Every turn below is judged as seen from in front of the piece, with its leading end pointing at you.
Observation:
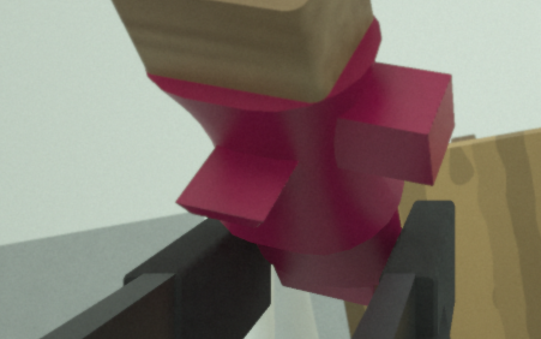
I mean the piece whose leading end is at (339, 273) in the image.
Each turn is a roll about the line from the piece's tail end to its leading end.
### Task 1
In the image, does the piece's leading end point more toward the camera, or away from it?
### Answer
Away
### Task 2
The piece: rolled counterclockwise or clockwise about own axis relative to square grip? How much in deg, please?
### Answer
13 degrees counterclockwise
